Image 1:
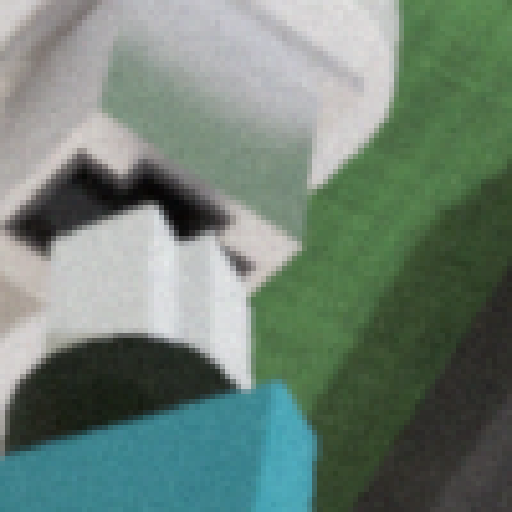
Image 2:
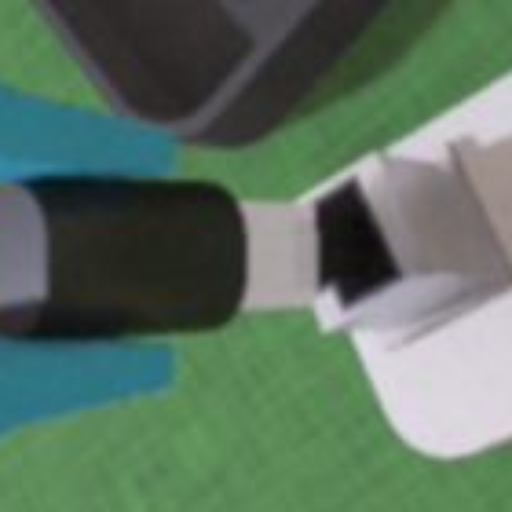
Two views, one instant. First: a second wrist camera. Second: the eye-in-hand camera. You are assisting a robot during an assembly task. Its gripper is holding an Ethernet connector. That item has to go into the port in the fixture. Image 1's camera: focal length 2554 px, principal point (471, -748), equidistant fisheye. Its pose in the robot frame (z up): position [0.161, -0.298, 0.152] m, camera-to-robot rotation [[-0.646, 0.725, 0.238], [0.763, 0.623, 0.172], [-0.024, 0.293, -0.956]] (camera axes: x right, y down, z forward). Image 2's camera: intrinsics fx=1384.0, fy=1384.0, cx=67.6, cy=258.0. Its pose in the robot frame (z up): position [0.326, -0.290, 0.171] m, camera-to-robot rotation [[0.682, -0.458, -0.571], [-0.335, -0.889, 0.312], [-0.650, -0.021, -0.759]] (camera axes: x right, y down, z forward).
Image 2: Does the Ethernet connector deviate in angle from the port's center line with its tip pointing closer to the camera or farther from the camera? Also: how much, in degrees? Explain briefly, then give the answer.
If it were straight, the Ethernet connector would be seen about 31° from end-on
It's seen about 40° from end-on
Its back end leans 40 - 31 = 9° farther from the camera, so its tip points closer to the camera
=> 9 degrees closer

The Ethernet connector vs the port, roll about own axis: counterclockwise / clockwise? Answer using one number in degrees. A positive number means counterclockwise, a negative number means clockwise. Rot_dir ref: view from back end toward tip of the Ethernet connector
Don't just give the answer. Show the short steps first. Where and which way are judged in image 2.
Across its tip, its midline runs from (293, 203) to (294, 304)
Matched to the port, that would run from (276, 210) to (313, 299)
So it's rolled about 27° clockwise
=> -27

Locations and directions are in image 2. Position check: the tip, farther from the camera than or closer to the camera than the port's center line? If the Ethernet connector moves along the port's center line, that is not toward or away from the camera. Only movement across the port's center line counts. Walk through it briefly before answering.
Image 2: tip at (294, 254), port at (349, 243)
Image 1: tip at (145, 291), port at (127, 247)
Let g be the gap along the axis, d the offset away from image 2's camera, and s the offset downward in image 2
s ≈ 1.6 mm
In image 2 it looks 6.1 mm out along the axis: 0.49 g + 0.87 d - 0.01 s = 6.1
In image 1 it looks 2.4 mm out along the axis: 0.65 g - 0.41 d - 0.64 s = 2.4
Solving: g = 7.2 mm, d = 3.0 mm
=> farther

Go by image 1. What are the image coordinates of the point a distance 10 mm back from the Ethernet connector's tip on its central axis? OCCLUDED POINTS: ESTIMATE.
(143, 390)

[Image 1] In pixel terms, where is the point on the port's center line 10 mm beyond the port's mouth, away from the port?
(105, 350)

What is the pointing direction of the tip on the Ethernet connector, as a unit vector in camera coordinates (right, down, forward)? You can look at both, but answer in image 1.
[-0.10, -0.21, 0.97]

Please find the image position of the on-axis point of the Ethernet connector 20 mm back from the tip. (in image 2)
(171, 256)

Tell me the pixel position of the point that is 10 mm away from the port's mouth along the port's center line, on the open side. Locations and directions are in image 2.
(305, 240)

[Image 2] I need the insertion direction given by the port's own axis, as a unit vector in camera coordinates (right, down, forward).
[0.65, 0.02, 0.76]

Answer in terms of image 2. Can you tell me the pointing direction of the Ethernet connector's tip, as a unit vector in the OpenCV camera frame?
[0.75, -0.02, 0.66]

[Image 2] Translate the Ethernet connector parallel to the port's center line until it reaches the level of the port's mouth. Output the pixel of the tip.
(326, 255)

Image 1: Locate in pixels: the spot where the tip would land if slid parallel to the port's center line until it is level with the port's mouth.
(160, 218)
